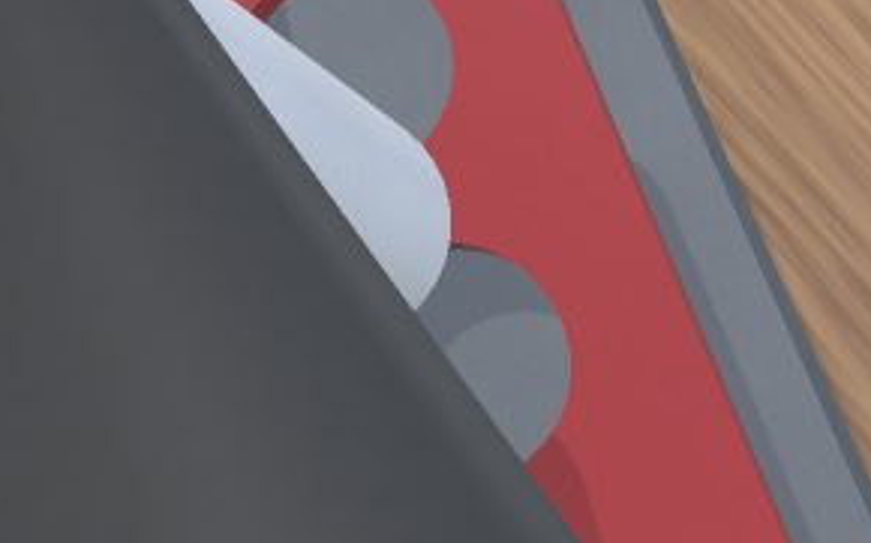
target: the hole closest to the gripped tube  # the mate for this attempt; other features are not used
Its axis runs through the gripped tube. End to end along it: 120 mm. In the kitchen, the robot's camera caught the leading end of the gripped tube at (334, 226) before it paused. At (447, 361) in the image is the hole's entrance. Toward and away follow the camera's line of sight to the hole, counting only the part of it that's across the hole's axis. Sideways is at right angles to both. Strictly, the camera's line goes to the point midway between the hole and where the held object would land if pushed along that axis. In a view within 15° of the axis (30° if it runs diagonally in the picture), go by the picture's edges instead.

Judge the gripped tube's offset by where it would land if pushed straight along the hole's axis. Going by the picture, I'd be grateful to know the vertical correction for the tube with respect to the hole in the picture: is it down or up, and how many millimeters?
Down, 5.5 mm
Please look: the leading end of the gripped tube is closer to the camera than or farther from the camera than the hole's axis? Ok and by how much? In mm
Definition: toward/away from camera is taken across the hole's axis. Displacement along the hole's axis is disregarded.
Farther, 6.7 mm
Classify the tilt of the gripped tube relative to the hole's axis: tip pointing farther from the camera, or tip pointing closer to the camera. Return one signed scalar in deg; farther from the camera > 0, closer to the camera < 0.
-2
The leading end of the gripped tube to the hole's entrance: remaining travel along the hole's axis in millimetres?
19.1 mm
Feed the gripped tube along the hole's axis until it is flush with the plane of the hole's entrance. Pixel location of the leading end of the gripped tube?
(402, 264)
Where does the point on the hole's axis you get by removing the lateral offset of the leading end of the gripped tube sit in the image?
(380, 330)
